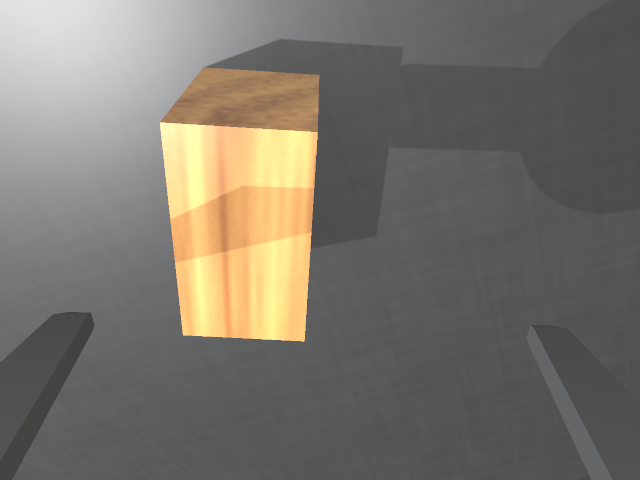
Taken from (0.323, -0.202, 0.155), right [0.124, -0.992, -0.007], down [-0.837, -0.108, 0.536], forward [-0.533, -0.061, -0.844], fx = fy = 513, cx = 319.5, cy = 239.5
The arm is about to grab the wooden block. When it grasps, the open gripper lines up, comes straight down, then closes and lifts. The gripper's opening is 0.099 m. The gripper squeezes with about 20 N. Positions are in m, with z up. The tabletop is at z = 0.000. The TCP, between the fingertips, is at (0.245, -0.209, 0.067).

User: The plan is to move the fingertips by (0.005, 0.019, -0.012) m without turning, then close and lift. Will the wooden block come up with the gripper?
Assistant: No.

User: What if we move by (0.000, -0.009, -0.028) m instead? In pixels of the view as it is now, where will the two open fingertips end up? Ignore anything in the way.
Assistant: (165, 253) and (525, 264)

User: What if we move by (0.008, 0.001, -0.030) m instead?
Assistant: (128, 221) and (496, 233)
